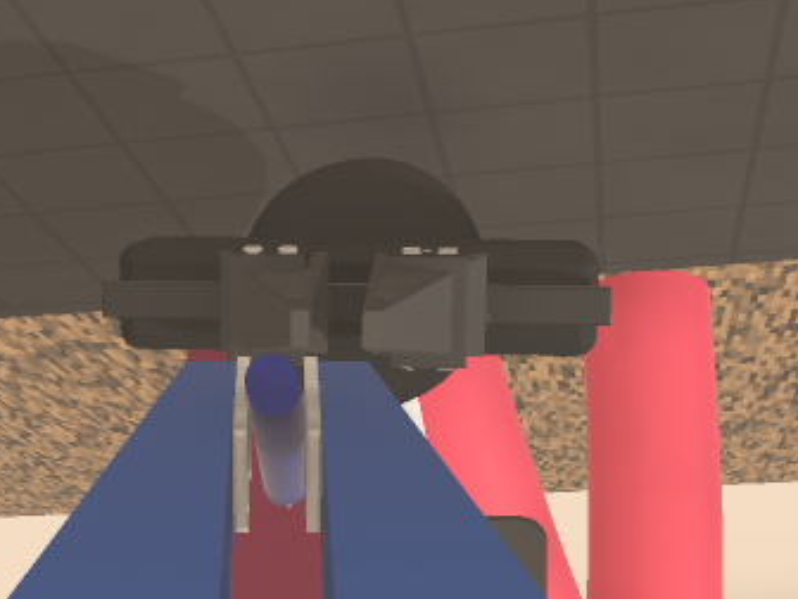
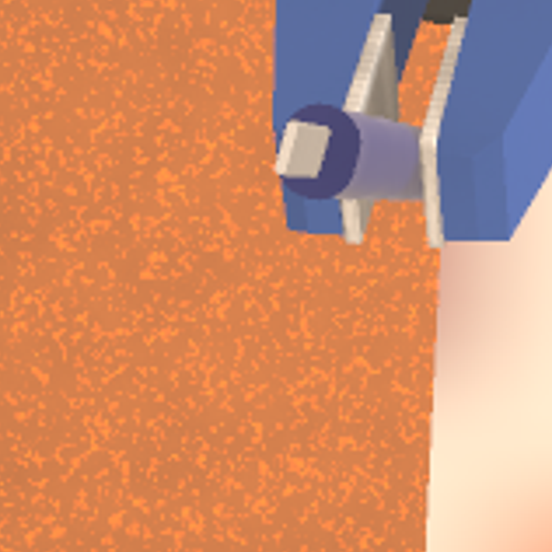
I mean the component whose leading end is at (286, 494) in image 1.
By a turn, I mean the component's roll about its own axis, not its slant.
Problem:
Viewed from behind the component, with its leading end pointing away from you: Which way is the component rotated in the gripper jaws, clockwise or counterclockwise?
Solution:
counterclockwise
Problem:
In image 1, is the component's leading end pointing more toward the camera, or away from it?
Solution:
away
